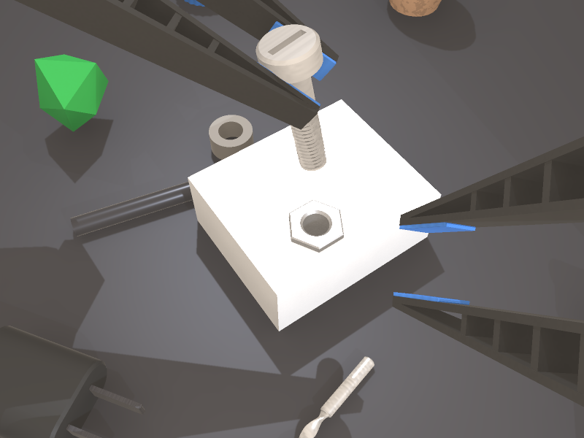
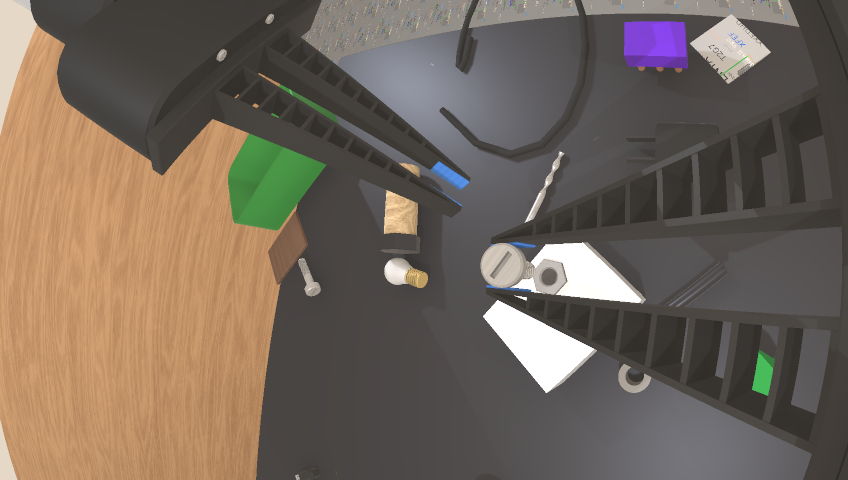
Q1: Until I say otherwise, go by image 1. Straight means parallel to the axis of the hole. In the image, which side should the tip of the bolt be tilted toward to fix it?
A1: Left
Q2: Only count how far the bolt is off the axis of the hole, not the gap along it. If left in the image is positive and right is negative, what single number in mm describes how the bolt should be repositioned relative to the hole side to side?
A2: -2 mm
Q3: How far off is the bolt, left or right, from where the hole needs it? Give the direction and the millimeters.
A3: 2 mm left
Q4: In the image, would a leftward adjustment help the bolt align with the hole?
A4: No
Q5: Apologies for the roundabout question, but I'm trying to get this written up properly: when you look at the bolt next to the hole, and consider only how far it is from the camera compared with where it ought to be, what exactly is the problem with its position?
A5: It's too close to the camera
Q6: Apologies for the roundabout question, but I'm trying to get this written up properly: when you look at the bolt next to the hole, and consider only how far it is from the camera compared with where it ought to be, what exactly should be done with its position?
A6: Move it farther from the camera
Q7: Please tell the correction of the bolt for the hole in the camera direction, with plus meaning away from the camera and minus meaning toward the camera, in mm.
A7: +1 mm
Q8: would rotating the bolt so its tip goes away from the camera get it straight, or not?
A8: yes
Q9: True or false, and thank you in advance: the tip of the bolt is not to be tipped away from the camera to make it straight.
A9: False
